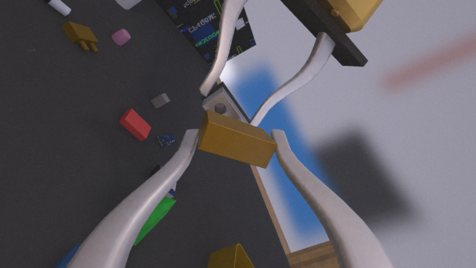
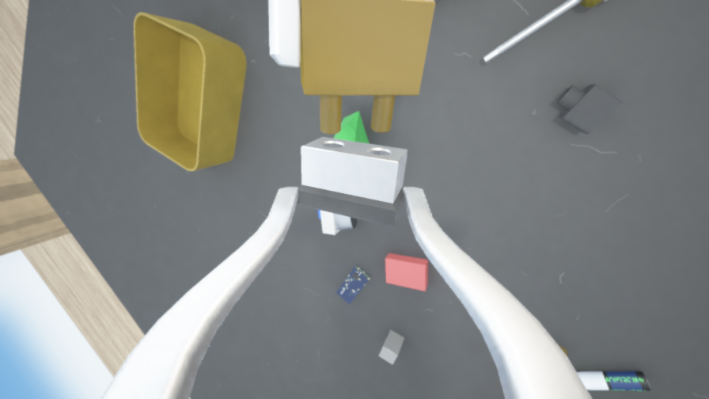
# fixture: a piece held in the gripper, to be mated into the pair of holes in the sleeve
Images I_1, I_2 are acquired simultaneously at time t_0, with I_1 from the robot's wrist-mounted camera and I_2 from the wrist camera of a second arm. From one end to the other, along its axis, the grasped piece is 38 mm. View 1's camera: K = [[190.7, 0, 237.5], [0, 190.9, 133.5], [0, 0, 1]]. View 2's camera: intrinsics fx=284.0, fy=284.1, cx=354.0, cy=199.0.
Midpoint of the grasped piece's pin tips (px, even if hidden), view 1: (228, 123)
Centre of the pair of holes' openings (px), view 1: (227, 119)
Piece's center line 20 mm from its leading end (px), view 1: (233, 133)
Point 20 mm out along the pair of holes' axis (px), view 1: (229, 132)
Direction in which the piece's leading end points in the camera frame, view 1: [-0.18, -0.34, 0.92]
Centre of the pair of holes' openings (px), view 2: (355, 147)
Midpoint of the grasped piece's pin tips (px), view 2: (356, 130)
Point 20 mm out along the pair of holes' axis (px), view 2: (359, 88)
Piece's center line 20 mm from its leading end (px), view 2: (360, 68)
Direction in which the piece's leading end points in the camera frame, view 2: [-0.06, 0.82, 0.57]
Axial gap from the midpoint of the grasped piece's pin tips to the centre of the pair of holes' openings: 6.2 mm
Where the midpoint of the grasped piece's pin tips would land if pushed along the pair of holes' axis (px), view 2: (354, 147)
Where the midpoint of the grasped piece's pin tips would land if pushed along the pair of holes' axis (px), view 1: (228, 119)

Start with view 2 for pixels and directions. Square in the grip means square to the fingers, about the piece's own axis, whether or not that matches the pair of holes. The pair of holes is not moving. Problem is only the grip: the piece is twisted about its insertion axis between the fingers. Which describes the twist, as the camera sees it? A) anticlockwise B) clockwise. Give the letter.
B

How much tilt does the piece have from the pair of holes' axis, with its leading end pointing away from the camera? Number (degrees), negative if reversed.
9

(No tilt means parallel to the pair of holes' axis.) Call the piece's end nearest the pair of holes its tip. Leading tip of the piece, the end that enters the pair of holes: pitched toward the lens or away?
Away

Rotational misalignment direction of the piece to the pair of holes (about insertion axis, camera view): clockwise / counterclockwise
counterclockwise

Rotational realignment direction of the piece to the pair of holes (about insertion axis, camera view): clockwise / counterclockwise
clockwise

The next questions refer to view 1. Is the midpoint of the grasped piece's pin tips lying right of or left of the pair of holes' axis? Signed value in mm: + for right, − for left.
0.2
